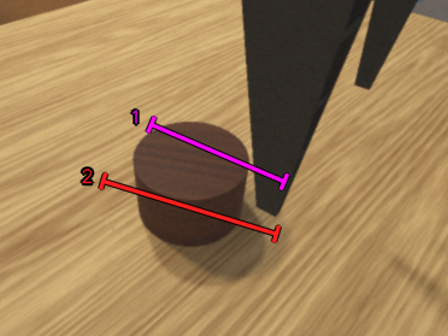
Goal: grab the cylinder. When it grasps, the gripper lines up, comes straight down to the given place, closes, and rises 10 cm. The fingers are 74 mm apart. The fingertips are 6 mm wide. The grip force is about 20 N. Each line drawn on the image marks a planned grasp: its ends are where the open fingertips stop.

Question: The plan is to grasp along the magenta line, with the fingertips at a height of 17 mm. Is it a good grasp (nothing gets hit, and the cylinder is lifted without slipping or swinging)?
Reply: No.
